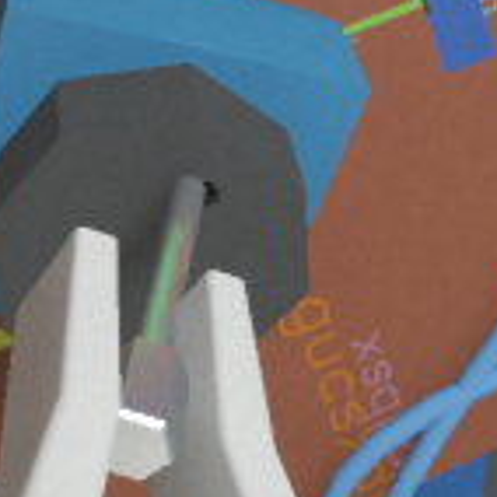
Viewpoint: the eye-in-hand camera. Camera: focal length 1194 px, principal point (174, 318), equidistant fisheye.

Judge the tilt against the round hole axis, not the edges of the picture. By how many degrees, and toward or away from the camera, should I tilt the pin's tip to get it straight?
8 degrees, toward the camera.
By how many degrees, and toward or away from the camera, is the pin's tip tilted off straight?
8 degrees, away from the camera.
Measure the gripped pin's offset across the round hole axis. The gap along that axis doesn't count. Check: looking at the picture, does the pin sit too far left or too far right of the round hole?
Too far left
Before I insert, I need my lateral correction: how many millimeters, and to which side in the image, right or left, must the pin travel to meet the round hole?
1.6 mm, right
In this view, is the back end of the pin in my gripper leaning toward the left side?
Yes
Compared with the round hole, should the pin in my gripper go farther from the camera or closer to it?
It should go farther from the camera.
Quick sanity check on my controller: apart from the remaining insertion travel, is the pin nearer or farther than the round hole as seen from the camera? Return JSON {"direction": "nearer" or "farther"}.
{"direction": "nearer"}
